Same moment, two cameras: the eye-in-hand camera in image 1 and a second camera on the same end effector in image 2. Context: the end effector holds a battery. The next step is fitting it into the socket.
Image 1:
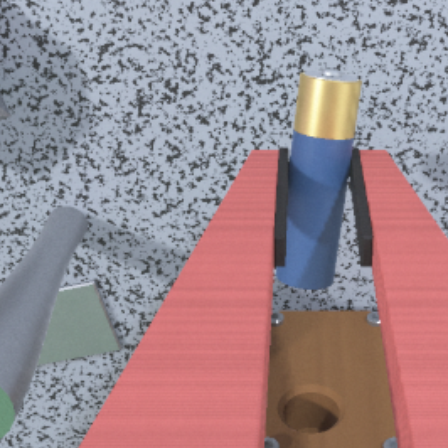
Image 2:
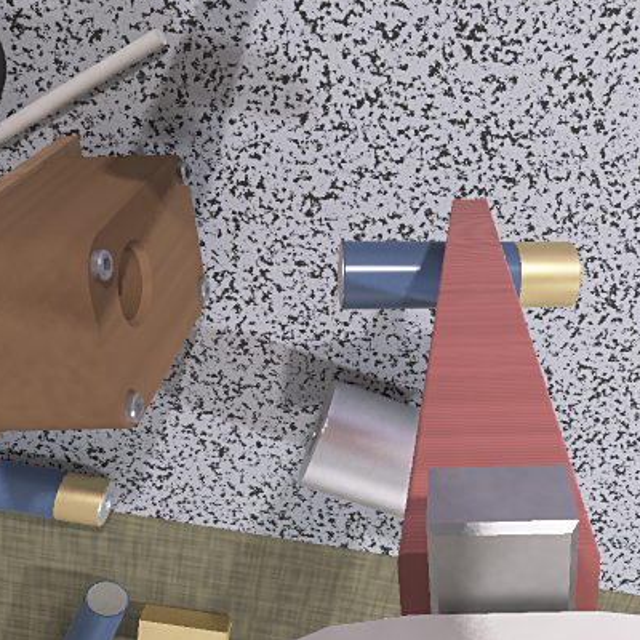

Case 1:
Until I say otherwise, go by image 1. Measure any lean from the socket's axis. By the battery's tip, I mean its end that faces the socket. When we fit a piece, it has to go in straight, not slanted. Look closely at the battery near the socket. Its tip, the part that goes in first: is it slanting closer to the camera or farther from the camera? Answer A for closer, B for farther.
A
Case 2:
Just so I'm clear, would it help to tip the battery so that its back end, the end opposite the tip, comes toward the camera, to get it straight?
Yes
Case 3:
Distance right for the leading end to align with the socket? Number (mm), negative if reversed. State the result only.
+2.0
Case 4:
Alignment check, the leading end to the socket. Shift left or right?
Right
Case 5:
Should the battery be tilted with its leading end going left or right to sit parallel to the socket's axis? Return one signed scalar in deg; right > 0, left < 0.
+6.8
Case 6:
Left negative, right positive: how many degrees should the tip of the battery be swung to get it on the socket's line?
6.8°
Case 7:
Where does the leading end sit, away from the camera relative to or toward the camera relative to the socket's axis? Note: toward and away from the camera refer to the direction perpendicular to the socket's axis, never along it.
Toward
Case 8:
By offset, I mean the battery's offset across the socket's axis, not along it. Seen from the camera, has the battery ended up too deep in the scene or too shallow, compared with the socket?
Too shallow
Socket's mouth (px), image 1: [311, 407]
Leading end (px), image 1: [304, 278]
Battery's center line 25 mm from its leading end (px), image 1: [317, 180]
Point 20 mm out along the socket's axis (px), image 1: [311, 348]
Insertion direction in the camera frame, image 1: [0.00, 0.91, 0.42]
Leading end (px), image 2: [340, 275]
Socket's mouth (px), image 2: [135, 283]
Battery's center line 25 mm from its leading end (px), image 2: [458, 274]
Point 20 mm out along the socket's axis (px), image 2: [230, 280]
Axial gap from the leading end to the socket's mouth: 43.7 mm
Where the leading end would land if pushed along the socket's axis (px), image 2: [129, 280]
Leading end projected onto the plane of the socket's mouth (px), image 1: [304, 415]
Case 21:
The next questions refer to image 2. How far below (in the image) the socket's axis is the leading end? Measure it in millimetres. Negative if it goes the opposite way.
-0.5
